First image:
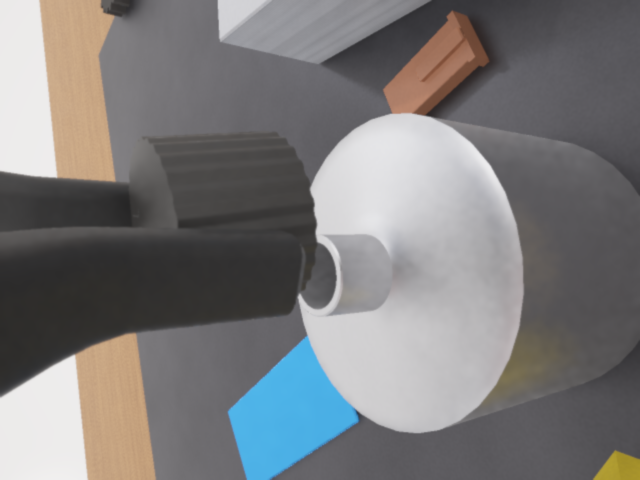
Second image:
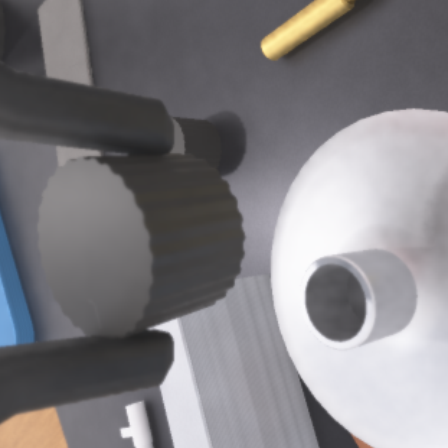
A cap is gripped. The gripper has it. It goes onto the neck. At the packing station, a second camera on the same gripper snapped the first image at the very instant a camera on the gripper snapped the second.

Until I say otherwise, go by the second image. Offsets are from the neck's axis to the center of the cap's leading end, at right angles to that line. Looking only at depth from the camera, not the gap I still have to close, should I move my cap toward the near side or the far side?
Toward the near side.
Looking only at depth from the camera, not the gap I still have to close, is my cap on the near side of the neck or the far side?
It's on the far side.
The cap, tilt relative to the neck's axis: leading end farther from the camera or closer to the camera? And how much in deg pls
farther, 8.3°
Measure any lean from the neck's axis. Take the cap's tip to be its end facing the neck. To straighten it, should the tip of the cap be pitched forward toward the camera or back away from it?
The tip should be pitched forward toward the camera.
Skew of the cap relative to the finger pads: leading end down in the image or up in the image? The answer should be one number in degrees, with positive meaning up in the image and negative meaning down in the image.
8.9
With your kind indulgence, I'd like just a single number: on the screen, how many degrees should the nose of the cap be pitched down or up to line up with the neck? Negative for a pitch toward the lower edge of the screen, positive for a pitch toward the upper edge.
-5.8°
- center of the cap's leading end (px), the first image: (274, 216)
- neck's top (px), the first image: (315, 275)
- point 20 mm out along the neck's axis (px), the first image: (200, 282)
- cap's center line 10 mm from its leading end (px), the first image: (196, 226)
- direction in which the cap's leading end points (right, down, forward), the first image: [0.86, -0.14, 0.50]
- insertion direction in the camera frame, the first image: [0.80, -0.01, 0.60]
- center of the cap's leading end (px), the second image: (184, 232)
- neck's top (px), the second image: (333, 302)
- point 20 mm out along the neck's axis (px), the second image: (223, 329)
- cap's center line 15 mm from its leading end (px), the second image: (89, 250)
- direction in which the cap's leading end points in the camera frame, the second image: [0.61, -0.15, 0.78]
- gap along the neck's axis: 16.3 mm
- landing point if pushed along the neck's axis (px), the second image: (270, 225)
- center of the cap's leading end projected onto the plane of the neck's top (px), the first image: (371, 218)
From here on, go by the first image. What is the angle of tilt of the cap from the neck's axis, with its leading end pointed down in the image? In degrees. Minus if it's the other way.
-7.4
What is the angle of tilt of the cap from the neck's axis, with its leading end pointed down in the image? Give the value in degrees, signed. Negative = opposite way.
-7.4
